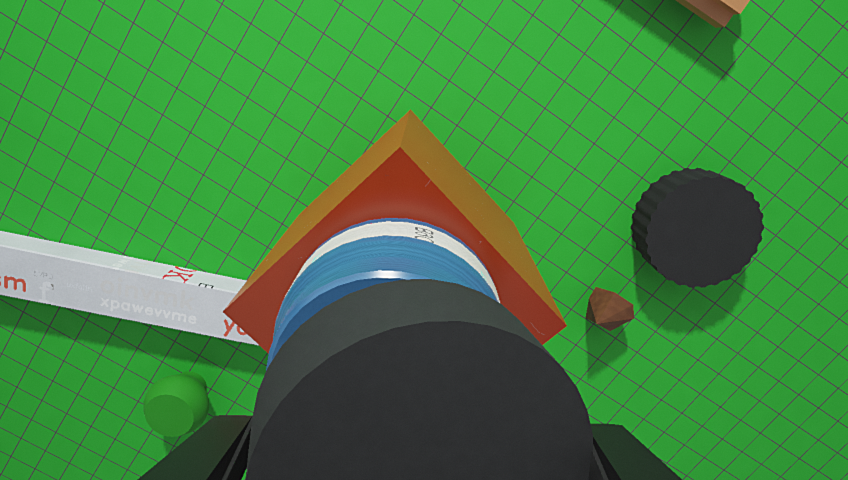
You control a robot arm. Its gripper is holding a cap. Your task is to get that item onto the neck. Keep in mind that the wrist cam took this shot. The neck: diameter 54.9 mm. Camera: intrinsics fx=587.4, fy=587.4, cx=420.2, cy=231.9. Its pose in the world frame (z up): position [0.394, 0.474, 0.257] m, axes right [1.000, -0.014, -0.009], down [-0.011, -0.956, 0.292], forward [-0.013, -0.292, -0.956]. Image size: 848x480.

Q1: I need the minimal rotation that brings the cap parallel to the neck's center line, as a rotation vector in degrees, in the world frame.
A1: [1, -13, 0]
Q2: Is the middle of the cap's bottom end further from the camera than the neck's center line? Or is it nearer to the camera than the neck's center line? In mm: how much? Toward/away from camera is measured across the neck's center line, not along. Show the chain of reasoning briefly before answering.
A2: Leading end at (407, 419), neck at (386, 386)
Gap along the axis ≈ 14.4 mm
Pushed straight on, it lands at (409, 381)
Its miss has a component of 7.2 px nearer to the camera
Scale that way ≈ 3.92 px/mm
Offset = 7.2 / 3.92 = 1.8 mm
Final answer: Nearer, 1.8 mm
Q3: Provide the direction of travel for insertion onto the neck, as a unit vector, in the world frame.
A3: [0.00, 0.00, -1.00]
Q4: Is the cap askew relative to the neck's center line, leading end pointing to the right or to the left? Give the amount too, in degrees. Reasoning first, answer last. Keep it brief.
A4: Leading end at (407, 419)
10 mm back along its center line: (417, 450)
If it were straight, that would be at (405, 452)
The difference has a component of 11.7 px to the right
At about 5.42 px/mm, that's 11.7 / 5.42 = 2.2 mm
Its rear end leans asin(2.2 / 10) = 13° that way, so its leading end points to the left
Final answer: Left, 13 degrees
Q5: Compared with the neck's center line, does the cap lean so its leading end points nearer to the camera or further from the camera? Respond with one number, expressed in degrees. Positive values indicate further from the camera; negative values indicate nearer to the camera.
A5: 3
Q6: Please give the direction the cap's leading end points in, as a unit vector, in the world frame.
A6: [-0.22, -0.02, -0.98]
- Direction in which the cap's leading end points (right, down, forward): [-0.21, -0.26, 0.94]
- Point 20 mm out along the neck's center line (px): (380, 443)
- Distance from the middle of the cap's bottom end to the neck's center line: 5.3 mm
